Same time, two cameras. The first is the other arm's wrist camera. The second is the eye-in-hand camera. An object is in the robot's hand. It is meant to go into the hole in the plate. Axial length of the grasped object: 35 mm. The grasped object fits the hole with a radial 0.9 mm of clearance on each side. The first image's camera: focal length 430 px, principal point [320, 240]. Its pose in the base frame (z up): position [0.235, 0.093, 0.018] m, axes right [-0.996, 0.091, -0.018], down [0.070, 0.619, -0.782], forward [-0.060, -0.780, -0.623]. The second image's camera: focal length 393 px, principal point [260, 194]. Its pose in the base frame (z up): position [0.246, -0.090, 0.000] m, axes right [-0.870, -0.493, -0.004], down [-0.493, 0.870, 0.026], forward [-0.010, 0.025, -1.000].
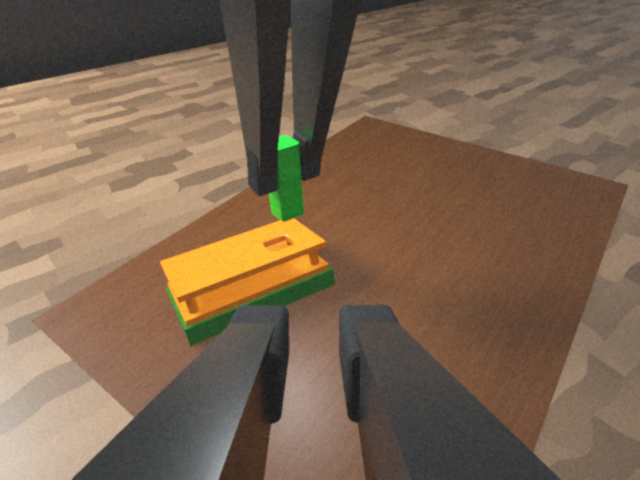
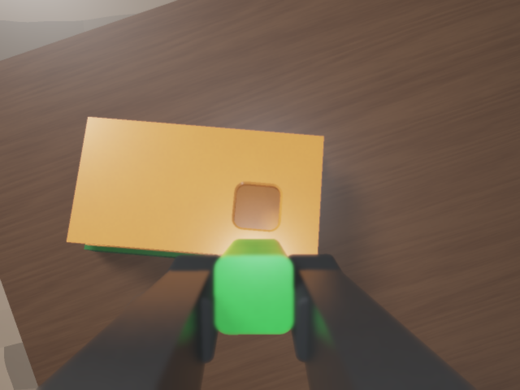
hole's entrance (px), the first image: [278, 242]
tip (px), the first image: [287, 212]
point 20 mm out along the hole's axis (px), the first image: [271, 207]
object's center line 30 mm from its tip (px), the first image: [281, 152]
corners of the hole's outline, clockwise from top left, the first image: [261, 242], [285, 233], [296, 243], [271, 252]
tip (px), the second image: [255, 263]
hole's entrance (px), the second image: [257, 206]
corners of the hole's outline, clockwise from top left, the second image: [237, 182], [281, 186], [278, 230], [232, 226]
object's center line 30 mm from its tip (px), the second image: [254, 288]
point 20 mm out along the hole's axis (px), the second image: [258, 194]
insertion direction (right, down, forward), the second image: [-0.01, 0.18, 0.98]
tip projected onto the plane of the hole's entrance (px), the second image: [255, 264]
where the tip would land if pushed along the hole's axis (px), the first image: [295, 255]
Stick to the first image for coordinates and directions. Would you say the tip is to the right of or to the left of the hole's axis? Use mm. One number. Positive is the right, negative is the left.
7
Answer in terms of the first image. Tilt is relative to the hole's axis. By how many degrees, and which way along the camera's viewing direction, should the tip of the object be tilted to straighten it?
8° toward the camera
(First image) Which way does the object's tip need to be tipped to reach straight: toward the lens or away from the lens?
Toward the lens, by 8°.
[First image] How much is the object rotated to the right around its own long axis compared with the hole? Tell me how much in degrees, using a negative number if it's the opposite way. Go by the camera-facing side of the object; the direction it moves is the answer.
5
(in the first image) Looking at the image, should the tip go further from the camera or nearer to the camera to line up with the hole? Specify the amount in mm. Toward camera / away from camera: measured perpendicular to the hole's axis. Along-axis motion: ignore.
further, 17 mm
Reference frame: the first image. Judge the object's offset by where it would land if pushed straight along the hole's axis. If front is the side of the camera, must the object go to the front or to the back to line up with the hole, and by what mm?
To the back, 17 mm.
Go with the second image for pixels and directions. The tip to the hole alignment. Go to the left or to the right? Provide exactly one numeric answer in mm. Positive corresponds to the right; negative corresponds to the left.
1
